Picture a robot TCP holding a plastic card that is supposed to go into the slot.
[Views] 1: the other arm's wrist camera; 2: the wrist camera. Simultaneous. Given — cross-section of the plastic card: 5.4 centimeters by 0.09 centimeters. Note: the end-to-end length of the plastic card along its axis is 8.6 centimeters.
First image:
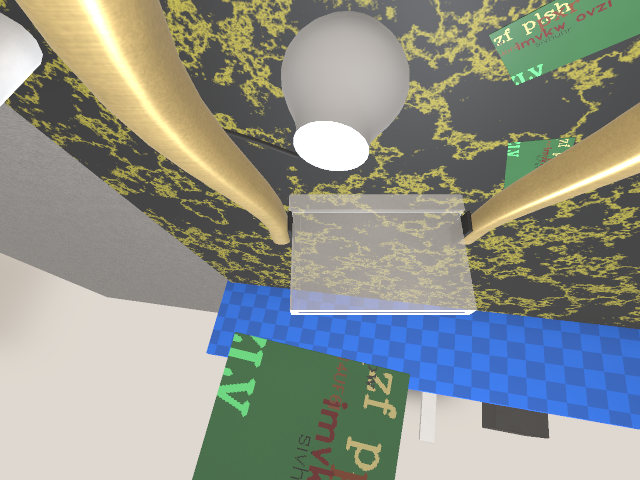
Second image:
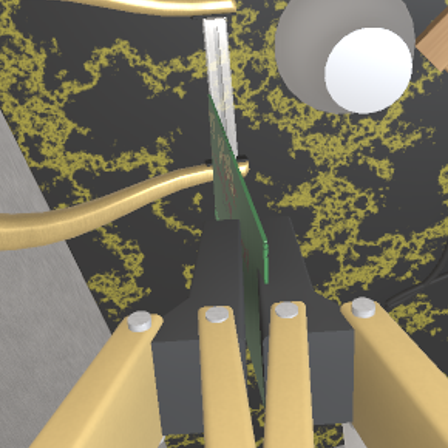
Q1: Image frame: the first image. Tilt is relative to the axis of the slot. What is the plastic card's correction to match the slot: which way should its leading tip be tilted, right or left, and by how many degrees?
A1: Left, 14 degrees

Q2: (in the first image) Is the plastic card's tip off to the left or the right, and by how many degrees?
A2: The right, 14°

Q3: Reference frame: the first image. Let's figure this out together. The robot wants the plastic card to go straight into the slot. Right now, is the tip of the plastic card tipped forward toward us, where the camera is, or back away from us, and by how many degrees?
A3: Forward toward us, 6 degrees.

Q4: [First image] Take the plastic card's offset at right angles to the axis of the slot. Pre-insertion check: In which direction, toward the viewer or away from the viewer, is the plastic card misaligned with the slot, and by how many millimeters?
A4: Toward the viewer, 7 mm

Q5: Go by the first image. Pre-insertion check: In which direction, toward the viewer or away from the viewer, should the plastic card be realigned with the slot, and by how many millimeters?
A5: Away from the viewer, 7 mm

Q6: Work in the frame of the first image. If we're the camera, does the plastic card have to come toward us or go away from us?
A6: away from us

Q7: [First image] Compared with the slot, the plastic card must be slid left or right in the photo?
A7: Right

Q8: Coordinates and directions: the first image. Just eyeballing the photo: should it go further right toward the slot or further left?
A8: It should go further right.
